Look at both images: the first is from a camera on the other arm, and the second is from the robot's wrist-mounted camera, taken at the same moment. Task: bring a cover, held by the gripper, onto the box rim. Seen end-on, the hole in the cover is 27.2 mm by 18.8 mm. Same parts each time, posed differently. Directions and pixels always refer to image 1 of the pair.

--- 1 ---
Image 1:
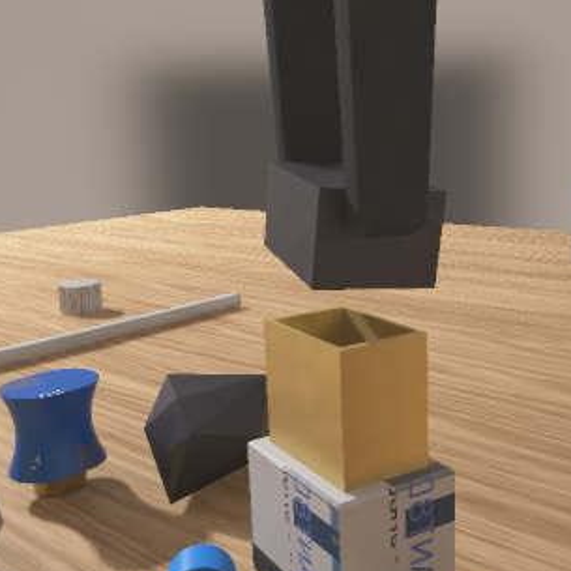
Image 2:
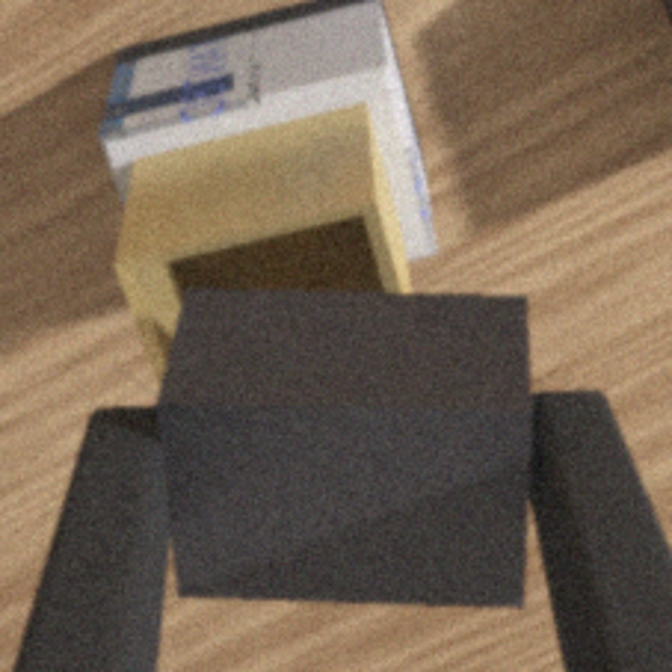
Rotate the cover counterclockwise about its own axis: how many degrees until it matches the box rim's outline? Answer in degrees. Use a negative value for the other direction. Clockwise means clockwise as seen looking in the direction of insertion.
12.9

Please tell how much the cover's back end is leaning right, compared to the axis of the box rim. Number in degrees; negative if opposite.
6.7

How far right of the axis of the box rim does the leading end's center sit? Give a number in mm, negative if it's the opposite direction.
1

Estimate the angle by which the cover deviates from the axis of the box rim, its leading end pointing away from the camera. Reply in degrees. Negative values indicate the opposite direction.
3.5

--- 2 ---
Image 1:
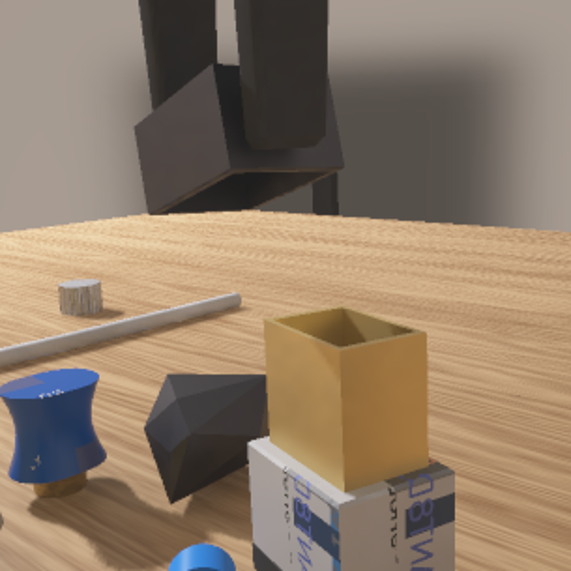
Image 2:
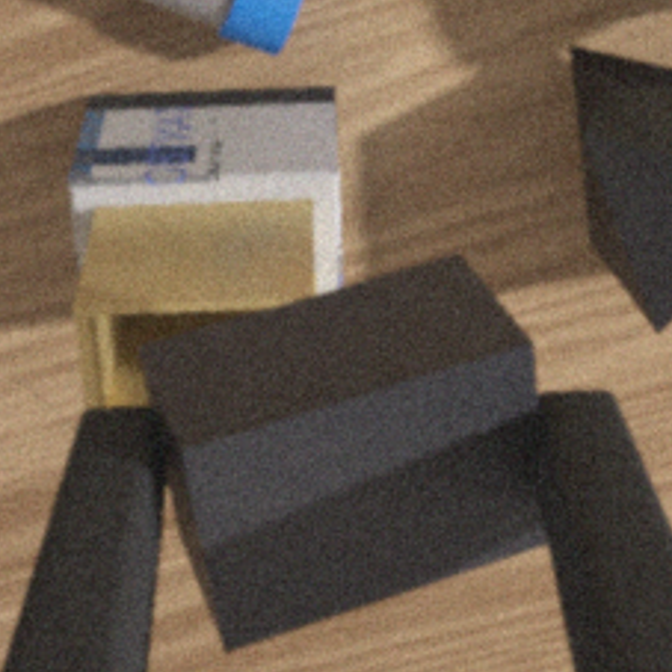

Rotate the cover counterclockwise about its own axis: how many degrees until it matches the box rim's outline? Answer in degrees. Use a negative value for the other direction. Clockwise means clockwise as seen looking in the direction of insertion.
-6.3

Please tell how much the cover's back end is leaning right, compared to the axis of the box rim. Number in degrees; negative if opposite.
-7.2

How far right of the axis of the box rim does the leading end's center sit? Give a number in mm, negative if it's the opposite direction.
-16

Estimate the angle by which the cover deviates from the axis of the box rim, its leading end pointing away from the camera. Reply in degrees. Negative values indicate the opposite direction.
-15.7

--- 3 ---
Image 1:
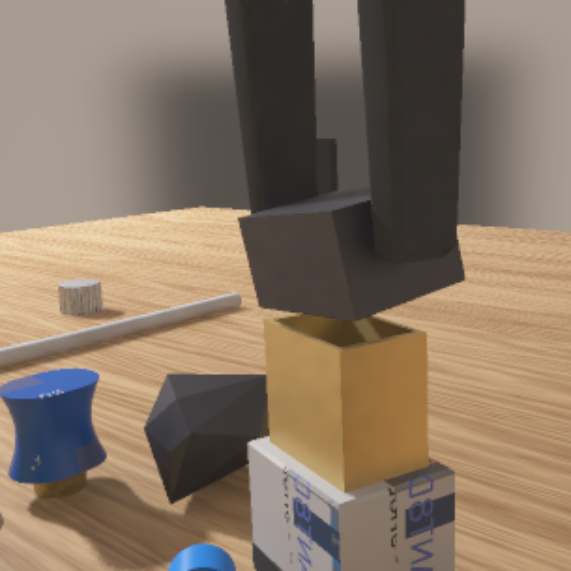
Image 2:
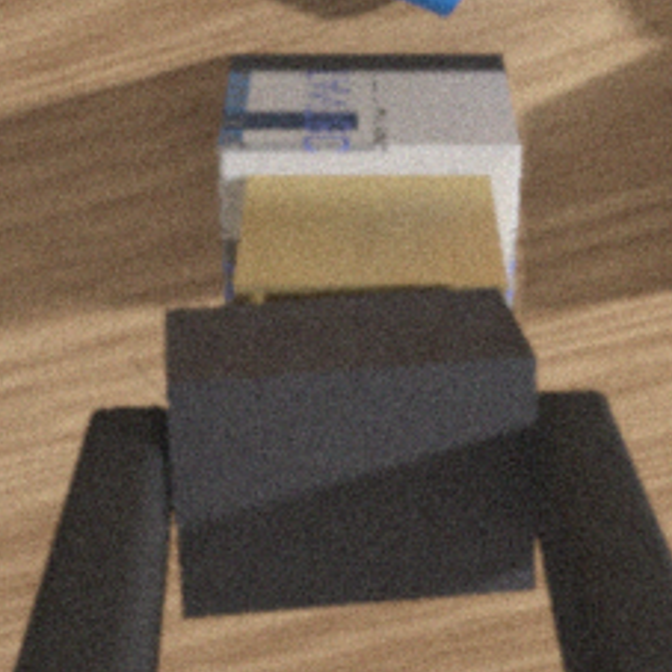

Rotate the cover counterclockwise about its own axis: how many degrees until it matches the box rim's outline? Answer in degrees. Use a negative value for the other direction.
-1.4

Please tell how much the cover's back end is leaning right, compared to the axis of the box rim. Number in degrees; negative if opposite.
-10.5

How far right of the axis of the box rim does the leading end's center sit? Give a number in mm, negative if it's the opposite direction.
3

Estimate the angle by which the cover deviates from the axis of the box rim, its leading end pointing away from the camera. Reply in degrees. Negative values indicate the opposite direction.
-0.7

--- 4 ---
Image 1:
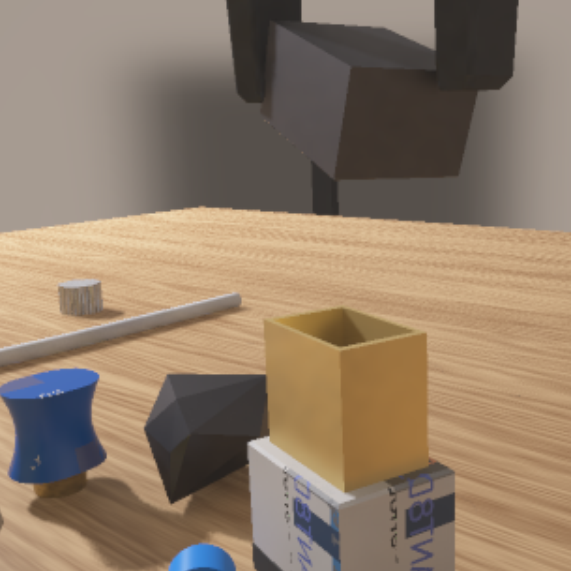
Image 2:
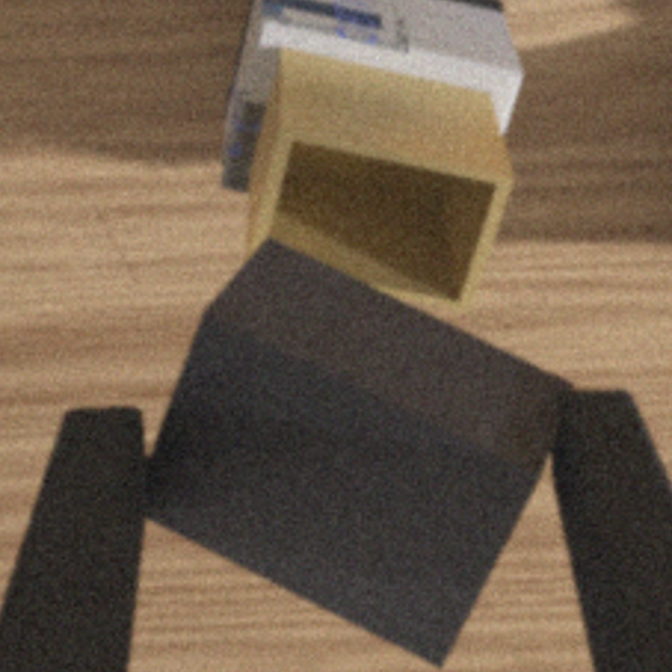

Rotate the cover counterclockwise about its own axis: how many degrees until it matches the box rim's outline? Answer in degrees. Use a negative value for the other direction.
5.9

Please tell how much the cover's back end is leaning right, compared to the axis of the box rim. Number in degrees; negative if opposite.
10.3

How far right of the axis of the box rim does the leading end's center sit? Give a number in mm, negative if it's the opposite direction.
3

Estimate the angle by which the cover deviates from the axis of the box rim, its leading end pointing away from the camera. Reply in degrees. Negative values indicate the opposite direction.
15.7

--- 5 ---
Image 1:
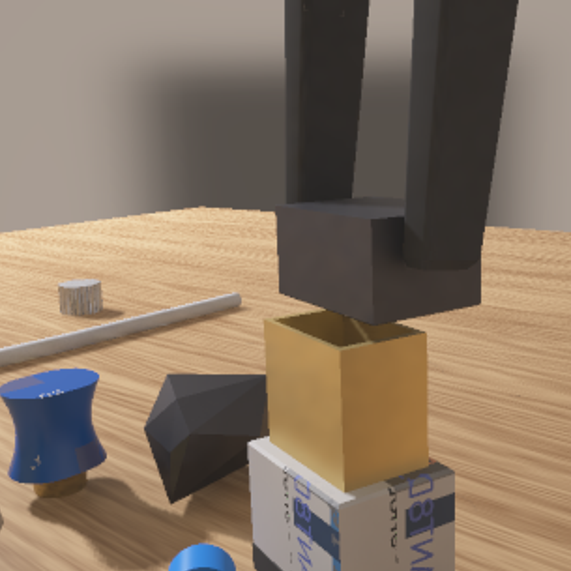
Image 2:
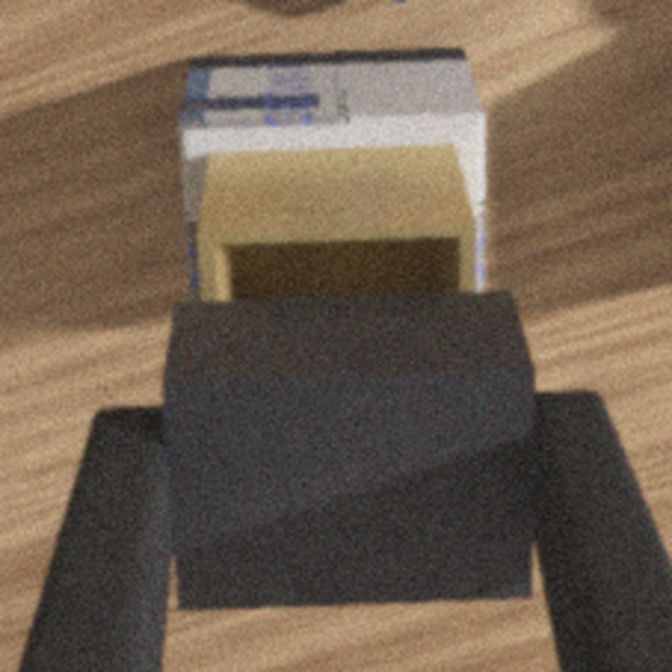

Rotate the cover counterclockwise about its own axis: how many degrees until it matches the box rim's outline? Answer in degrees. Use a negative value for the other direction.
0.0

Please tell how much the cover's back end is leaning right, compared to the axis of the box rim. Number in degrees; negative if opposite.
0.0

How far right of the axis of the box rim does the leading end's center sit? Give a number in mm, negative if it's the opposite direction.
6

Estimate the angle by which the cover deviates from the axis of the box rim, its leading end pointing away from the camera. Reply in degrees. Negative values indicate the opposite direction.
0.0
